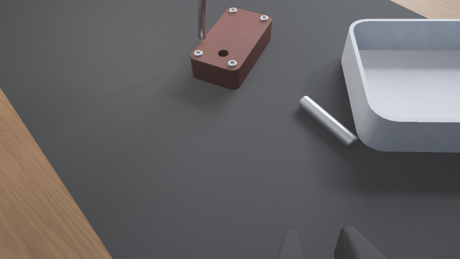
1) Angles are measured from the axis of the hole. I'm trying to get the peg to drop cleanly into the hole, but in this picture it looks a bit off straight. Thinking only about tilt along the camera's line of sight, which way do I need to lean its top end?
Toward the camera
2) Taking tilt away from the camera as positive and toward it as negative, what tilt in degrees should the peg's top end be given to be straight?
-5°
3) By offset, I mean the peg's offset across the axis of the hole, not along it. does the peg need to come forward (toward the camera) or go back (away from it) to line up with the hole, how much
forward, 15.3 mm
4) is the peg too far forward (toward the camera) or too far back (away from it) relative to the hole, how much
too far back, 15.3 mm
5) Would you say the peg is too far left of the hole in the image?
Yes
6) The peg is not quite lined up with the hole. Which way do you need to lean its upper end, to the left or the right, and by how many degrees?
To the left, 6°
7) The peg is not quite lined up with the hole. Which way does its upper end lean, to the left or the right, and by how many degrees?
To the right, 6°
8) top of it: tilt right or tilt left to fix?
left
